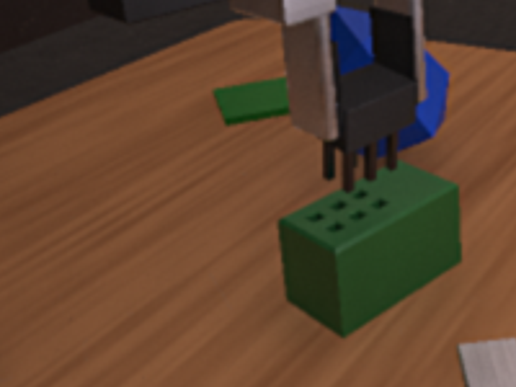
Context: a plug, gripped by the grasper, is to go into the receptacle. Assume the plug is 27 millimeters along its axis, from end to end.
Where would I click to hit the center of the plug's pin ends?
(360, 173)
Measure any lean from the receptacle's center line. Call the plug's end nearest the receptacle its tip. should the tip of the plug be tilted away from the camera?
no
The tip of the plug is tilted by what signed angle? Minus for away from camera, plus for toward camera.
-6°
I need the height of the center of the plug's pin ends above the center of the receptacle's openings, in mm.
8.8 mm
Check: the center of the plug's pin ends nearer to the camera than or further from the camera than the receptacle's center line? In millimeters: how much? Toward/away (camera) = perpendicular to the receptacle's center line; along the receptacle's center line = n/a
further, 4.0 mm
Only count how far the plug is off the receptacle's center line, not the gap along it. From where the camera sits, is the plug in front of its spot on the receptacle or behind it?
behind
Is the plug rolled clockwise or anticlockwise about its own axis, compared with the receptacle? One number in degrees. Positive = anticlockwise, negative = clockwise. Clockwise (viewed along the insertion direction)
0
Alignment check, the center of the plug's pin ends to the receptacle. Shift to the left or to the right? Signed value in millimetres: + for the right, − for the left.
-4.4
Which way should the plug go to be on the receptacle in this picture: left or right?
left
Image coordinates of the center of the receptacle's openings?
(347, 209)
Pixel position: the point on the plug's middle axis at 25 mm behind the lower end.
(361, 93)
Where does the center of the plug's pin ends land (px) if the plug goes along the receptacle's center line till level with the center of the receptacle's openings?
(362, 201)
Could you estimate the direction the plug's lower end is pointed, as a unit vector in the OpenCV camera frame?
[-0.03, 0.91, 0.41]
